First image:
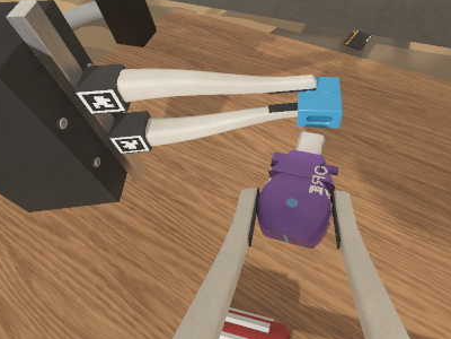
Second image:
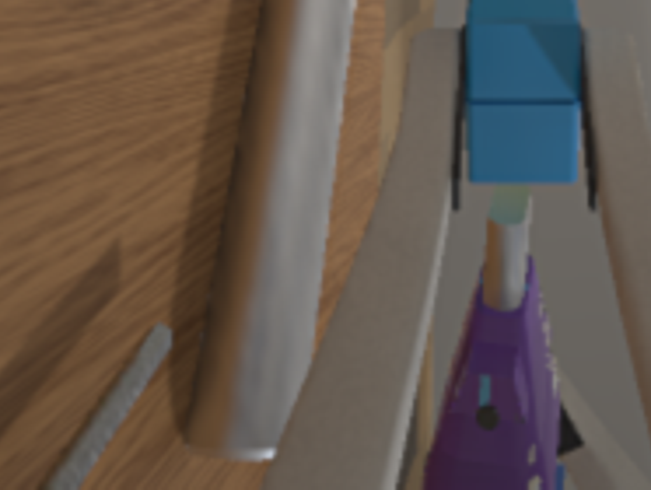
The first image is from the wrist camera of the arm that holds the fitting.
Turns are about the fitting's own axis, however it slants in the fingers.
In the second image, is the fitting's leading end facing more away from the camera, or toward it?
Toward
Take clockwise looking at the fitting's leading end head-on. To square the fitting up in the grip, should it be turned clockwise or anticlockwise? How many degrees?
7° anticlockwise
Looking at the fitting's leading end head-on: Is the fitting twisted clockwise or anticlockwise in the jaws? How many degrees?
7° clockwise
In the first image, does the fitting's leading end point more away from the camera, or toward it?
Away
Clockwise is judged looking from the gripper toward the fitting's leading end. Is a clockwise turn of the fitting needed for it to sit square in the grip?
Yes
